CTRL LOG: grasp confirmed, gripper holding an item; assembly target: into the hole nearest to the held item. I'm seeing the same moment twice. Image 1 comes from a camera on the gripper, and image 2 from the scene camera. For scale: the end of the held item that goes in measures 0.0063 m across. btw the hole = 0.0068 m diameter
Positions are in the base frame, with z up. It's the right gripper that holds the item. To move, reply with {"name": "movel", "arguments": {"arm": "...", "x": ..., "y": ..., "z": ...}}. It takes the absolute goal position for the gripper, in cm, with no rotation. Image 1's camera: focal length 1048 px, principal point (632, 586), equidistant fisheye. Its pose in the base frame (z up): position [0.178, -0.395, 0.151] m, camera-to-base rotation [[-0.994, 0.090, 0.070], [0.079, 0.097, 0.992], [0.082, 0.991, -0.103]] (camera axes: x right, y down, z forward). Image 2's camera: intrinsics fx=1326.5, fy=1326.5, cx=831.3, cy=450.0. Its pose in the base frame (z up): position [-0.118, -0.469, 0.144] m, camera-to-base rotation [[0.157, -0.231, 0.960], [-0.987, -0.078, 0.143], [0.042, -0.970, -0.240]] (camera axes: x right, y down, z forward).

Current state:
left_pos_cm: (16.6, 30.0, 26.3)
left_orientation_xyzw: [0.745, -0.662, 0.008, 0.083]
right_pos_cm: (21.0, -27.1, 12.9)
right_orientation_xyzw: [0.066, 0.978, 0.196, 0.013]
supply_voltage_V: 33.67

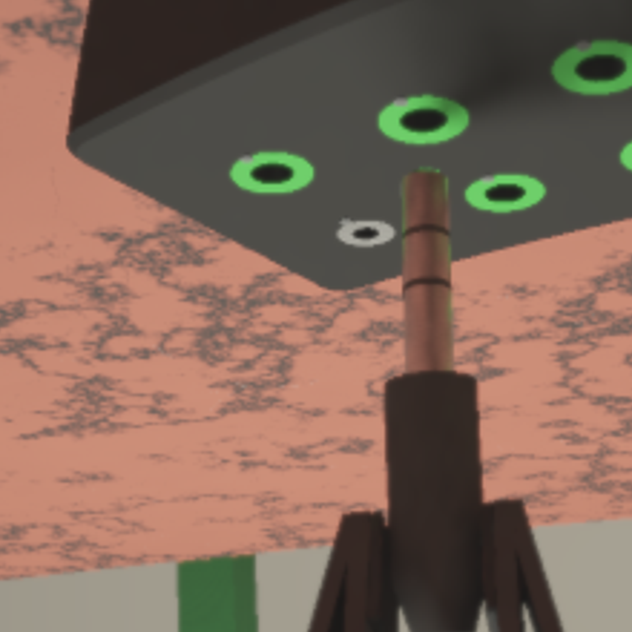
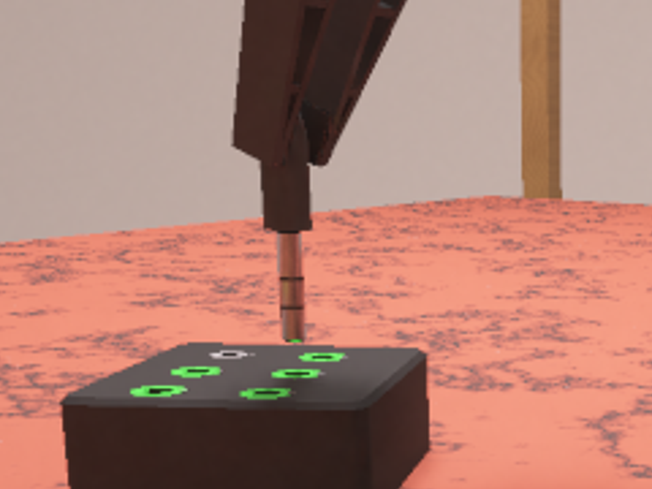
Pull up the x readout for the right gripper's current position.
21.0 cm
